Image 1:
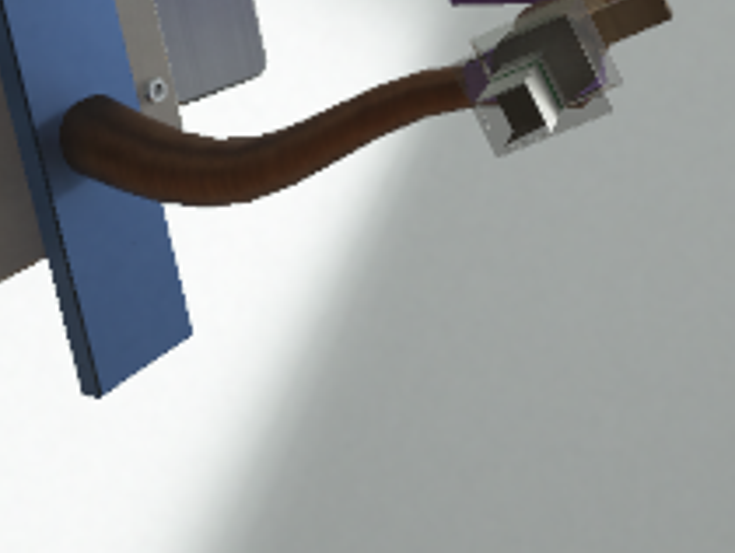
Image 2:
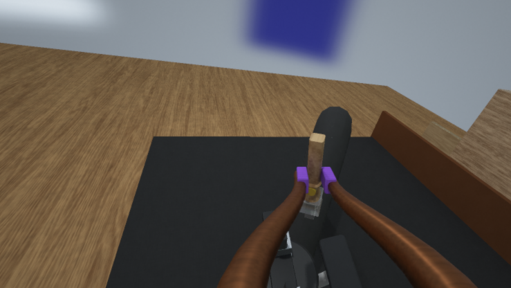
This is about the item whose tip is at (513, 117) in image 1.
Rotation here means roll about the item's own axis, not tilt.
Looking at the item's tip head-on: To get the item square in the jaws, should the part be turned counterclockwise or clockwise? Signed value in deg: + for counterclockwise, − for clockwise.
-16
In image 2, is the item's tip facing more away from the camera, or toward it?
away
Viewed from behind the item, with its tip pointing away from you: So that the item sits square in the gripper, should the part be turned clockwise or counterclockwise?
counterclockwise
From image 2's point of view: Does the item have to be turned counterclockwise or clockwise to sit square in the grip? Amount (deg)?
16° counterclockwise
